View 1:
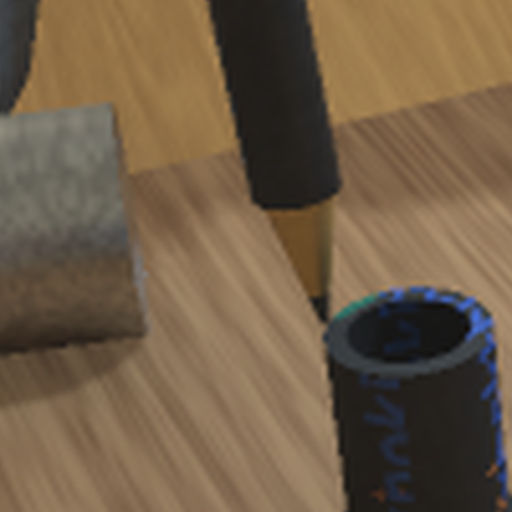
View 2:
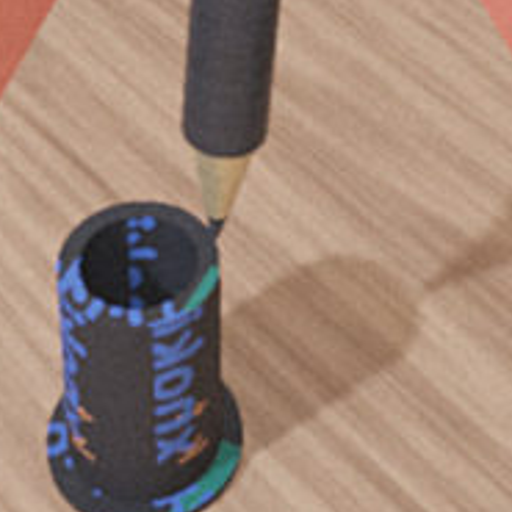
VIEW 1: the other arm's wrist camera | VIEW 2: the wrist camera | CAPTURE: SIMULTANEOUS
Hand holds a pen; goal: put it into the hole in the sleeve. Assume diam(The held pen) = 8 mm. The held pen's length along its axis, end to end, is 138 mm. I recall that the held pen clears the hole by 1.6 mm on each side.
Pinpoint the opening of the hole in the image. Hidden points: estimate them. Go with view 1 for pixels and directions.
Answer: (408, 330)
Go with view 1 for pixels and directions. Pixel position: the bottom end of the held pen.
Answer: (324, 322)
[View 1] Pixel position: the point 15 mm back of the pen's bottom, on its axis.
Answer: (292, 169)
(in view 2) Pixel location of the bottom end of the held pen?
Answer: (215, 235)
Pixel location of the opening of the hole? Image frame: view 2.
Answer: (138, 261)
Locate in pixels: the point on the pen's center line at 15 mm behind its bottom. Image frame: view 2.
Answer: (225, 110)
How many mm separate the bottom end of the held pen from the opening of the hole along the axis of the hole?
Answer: 1 mm
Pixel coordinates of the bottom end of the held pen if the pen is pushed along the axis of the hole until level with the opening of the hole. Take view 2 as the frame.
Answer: (215, 245)
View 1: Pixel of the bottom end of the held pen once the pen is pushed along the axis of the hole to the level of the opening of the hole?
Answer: (326, 333)
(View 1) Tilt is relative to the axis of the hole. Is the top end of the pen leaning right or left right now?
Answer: Left
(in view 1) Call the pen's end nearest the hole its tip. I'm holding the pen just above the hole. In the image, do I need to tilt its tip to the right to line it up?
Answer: No
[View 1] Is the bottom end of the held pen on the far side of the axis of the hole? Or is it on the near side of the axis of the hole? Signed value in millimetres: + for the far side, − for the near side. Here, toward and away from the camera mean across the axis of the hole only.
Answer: 1
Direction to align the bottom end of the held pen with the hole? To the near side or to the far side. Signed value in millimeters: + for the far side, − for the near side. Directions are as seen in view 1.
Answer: -1
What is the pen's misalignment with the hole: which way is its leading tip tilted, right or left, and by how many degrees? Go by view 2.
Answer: Left, 4.3 degrees
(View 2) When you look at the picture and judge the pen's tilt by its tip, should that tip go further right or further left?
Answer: The tip should go further right.
